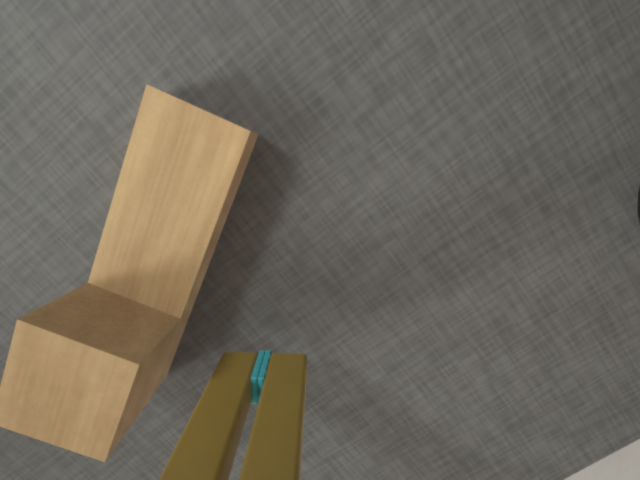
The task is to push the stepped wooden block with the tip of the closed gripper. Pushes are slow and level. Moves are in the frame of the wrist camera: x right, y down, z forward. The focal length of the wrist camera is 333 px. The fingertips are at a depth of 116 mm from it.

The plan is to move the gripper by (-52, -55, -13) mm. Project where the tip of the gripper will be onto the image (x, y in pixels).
(91, 198)

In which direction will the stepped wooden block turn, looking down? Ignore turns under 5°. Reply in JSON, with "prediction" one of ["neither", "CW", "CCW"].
{"prediction": "CCW"}

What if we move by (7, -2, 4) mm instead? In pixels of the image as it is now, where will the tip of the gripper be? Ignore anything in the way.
(285, 352)

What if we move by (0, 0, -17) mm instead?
(256, 382)

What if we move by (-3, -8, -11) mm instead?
(251, 347)

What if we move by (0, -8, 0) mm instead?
(265, 339)
